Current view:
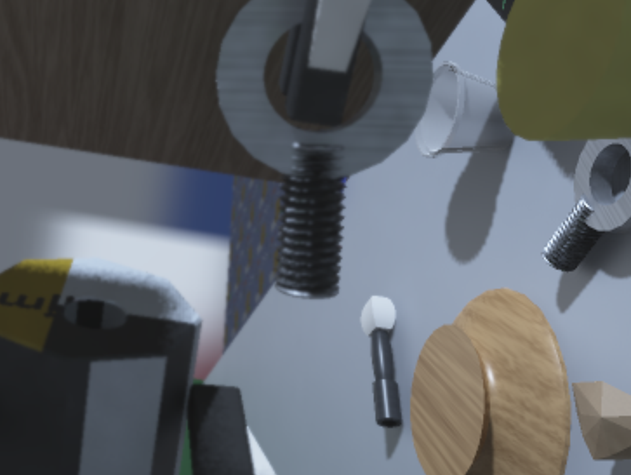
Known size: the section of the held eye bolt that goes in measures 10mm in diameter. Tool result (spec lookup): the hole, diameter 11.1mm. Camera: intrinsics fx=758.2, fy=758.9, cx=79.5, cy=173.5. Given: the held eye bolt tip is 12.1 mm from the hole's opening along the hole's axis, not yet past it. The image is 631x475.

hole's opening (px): (95, 312)
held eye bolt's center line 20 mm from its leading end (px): (314, 163)
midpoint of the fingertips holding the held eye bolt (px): (306, 104)
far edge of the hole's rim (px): (100, 298)
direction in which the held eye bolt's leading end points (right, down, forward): [-0.02, 0.99, 0.13]
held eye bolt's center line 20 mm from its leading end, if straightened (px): (329, 168)
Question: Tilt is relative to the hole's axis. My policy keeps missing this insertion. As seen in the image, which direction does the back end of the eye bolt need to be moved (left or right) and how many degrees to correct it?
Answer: Right, 5.7 degrees
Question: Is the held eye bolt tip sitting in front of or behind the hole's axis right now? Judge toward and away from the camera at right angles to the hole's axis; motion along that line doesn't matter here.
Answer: in front
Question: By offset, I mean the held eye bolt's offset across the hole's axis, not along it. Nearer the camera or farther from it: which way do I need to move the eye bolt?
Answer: Farther from it.
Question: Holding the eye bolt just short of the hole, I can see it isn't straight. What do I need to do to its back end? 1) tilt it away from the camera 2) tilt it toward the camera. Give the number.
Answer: 2
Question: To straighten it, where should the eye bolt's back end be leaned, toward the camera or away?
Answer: It should be leaned toward the camera.
